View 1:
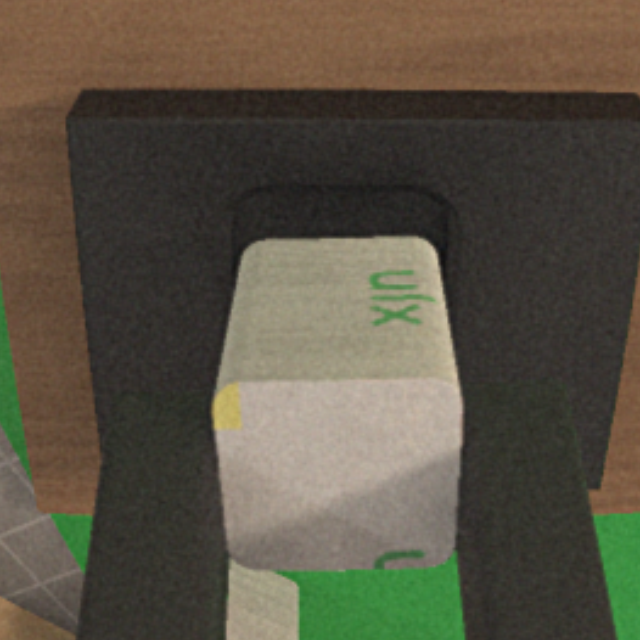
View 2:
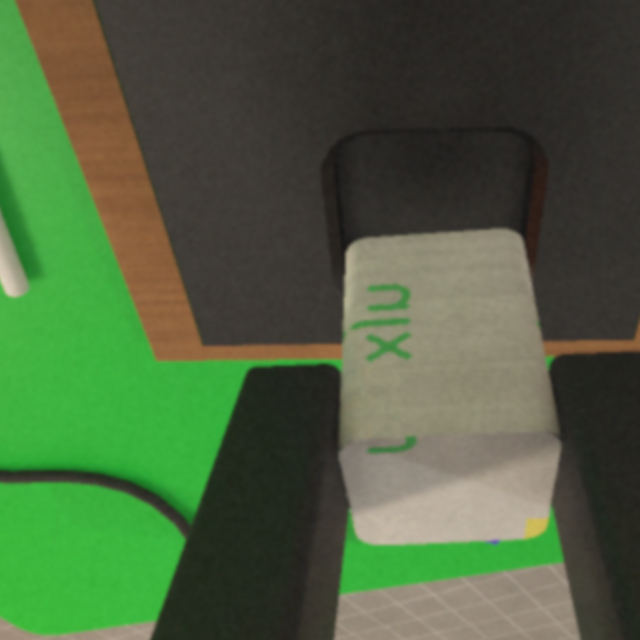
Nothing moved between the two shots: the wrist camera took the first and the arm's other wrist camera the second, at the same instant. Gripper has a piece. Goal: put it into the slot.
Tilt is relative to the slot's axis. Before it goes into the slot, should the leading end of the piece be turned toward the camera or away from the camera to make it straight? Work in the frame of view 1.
toward

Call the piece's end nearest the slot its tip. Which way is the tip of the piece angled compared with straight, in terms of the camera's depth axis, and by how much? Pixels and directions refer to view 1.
Away from the camera, 3°

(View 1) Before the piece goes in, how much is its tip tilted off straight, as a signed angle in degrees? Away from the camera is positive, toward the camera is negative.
+3°

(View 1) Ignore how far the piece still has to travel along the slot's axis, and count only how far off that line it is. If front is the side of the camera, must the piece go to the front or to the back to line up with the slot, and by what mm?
To the back, 3.5 mm.

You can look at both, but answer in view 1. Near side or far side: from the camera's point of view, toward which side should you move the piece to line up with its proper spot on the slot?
Far side

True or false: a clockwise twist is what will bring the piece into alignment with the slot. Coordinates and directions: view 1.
True

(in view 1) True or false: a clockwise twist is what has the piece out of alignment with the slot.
False
